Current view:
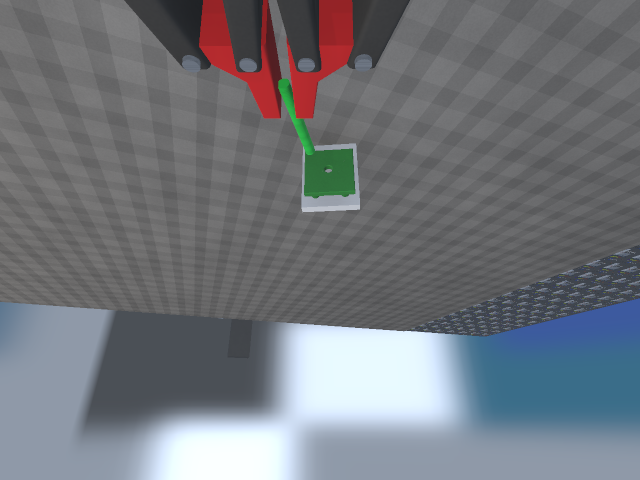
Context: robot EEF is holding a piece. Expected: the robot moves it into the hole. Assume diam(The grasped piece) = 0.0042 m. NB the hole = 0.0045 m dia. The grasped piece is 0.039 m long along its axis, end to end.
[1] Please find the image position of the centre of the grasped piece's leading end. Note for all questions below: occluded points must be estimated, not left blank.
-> [310, 150]

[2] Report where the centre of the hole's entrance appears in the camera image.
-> [328, 168]

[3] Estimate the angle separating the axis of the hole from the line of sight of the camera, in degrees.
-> 39°

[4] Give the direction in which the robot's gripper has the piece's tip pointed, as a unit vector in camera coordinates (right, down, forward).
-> [0.20, 0.33, 0.92]

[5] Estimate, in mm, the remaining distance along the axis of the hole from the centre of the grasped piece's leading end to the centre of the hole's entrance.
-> 39 mm

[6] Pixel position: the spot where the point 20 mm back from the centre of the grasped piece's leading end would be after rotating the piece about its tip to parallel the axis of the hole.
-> [304, 115]

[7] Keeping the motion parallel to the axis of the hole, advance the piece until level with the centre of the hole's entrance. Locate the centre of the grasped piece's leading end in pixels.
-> [318, 200]

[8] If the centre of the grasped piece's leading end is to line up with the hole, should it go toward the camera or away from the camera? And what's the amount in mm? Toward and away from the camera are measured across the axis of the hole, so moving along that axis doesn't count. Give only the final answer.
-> away, 20 mm

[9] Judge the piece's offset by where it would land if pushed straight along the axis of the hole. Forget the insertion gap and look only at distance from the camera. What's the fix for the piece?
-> Move it away from the camera.

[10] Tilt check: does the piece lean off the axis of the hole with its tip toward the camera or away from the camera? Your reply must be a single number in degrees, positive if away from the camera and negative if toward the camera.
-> 6

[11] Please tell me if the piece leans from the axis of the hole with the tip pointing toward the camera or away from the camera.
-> away

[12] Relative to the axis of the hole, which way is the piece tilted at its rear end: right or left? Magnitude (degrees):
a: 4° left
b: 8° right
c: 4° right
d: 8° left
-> d

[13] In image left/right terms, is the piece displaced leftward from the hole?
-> Yes

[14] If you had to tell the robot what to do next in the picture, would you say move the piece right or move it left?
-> I'd say move it right.
